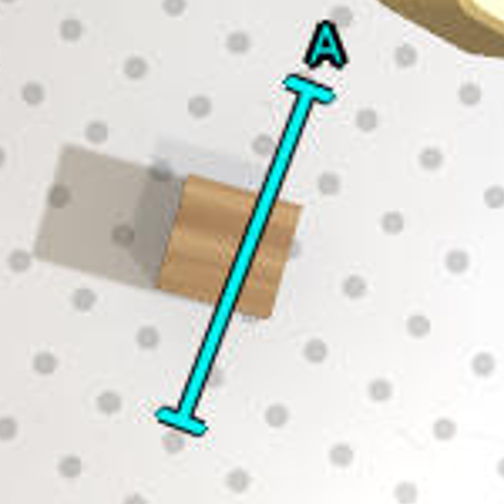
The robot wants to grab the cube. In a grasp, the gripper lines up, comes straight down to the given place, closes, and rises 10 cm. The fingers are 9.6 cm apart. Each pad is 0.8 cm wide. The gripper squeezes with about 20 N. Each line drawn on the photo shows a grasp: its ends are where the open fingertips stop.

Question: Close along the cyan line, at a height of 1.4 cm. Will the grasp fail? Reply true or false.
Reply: false
